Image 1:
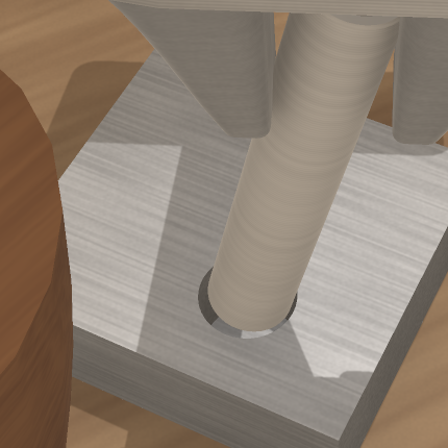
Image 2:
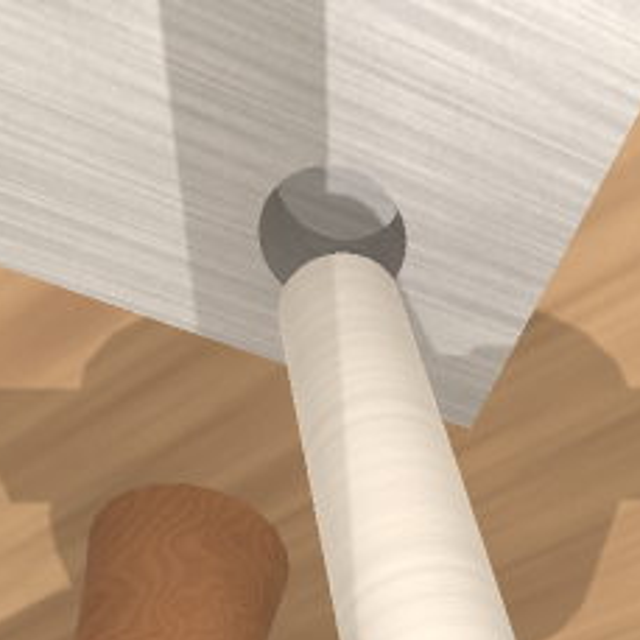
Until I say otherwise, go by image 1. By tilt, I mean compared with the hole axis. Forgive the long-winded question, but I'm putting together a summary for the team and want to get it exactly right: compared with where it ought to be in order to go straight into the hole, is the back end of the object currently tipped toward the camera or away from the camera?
Toward
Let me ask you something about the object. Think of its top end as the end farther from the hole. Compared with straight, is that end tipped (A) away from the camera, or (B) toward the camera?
B
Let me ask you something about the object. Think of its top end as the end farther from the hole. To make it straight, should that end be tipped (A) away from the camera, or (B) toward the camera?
A
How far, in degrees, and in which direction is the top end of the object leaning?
11° to the right
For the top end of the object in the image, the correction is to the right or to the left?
left
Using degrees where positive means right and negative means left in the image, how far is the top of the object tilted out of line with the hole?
11°
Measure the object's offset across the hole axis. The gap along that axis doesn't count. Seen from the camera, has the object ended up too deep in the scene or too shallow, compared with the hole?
Too shallow
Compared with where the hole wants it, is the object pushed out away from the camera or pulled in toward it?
Pulled in
